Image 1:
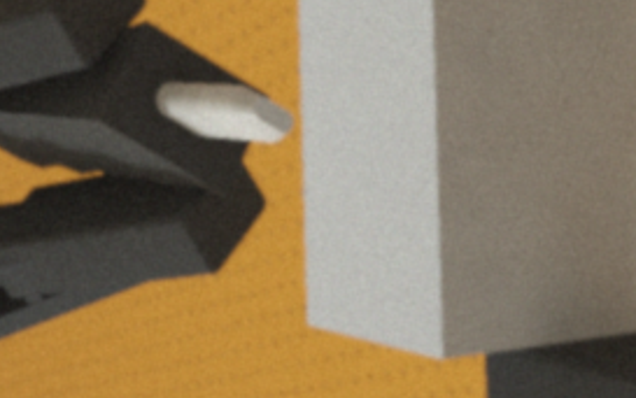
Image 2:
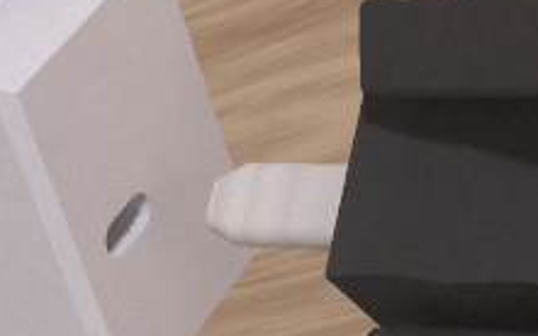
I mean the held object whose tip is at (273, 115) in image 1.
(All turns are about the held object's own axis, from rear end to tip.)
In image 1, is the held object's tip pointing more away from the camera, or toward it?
toward
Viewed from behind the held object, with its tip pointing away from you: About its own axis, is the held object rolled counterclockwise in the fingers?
no
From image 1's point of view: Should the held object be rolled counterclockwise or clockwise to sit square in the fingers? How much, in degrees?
27° clockwise
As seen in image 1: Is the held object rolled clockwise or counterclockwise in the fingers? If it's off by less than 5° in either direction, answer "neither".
counterclockwise
